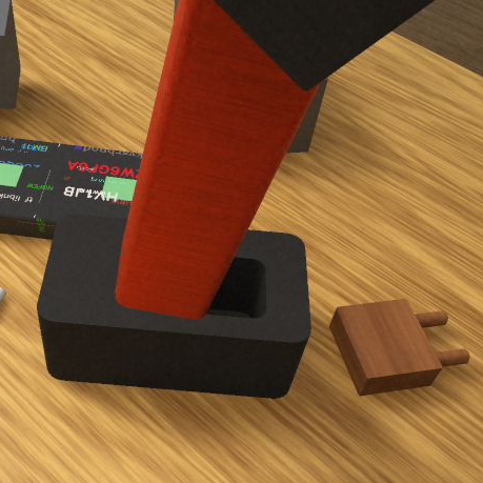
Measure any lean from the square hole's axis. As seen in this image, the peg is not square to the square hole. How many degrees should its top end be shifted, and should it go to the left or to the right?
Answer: 9.7 degrees, to the left
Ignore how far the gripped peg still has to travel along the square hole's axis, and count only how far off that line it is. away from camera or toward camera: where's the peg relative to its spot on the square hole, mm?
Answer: toward camera, 25 mm
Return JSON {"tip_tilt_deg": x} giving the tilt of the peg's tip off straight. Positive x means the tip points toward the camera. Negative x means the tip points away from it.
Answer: {"tip_tilt_deg": -7.2}
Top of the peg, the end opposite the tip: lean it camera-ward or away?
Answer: Away
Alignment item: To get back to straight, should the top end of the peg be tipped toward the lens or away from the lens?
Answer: The top end should be tipped 7.2° away from the lens.
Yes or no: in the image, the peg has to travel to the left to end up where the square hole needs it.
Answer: No
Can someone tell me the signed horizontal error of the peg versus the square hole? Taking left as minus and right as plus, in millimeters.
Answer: -16 mm
